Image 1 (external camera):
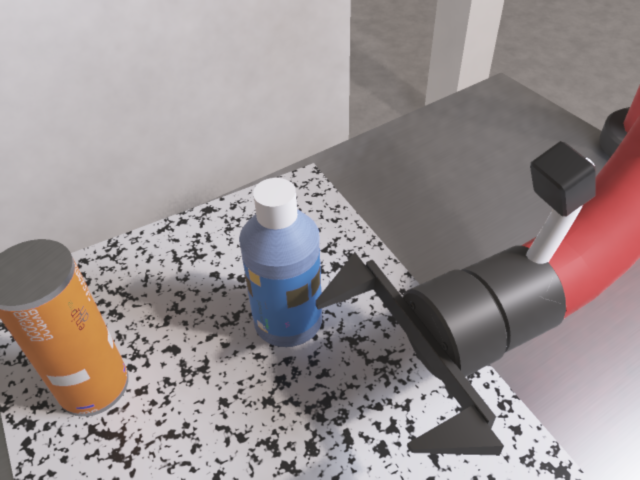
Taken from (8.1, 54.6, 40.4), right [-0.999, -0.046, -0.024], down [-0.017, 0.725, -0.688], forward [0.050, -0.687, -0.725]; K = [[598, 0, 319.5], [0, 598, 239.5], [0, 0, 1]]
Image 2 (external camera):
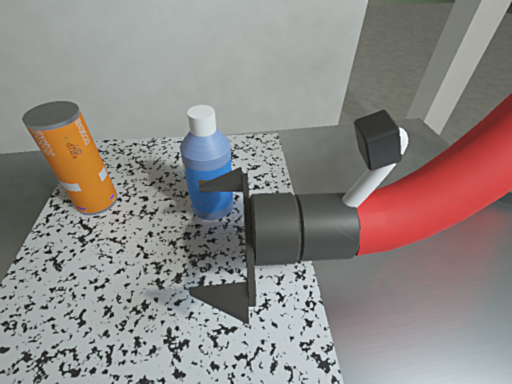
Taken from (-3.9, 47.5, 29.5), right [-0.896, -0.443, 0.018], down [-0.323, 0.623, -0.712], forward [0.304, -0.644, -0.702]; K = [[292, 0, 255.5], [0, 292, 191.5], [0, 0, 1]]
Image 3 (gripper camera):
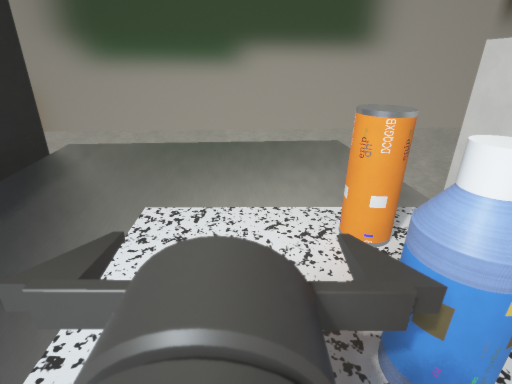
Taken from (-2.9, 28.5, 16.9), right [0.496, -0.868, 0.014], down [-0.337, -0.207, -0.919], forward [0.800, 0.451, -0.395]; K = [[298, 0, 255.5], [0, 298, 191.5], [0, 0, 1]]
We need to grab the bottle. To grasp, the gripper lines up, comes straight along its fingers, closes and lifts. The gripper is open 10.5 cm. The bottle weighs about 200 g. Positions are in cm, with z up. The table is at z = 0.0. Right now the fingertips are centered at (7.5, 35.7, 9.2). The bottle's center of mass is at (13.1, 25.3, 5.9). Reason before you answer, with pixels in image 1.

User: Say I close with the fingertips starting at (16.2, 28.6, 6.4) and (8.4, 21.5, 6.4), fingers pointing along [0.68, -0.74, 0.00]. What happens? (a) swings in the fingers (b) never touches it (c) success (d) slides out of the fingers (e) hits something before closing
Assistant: Open fingertips: (236, 301) and (345, 232)
Their height above the table: 6.4 cm
Way in: clear.
The fingers overlap it by 2.5 cm from their tips.
Width at the pads: 5.5 cm
Once gripped, the pads press on it about 5° from head-on.
Weight: about 200 g
Center of mass: (283, 272)
The pads can hold that.
Answer: c
